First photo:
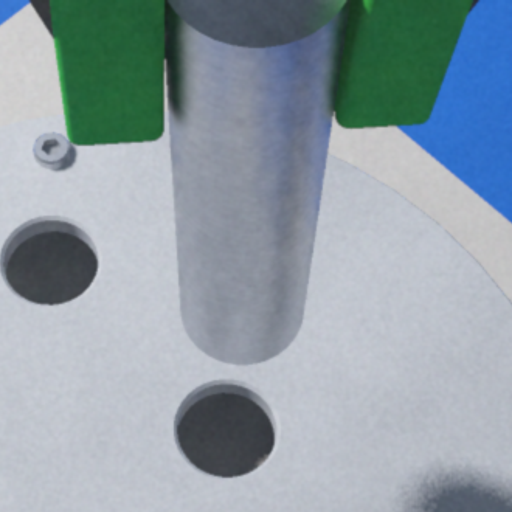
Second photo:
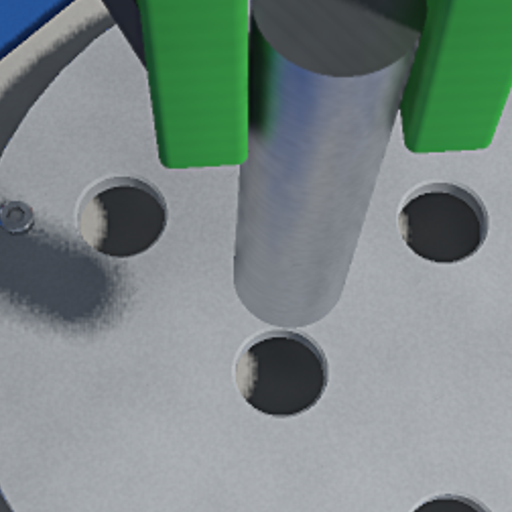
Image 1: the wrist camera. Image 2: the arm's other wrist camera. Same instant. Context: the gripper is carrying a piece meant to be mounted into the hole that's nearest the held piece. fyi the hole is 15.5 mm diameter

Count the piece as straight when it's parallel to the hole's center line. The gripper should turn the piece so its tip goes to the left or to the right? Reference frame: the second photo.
So the tip goes to the right.

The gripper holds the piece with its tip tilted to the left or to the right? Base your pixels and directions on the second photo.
The tip is tilted to the left.
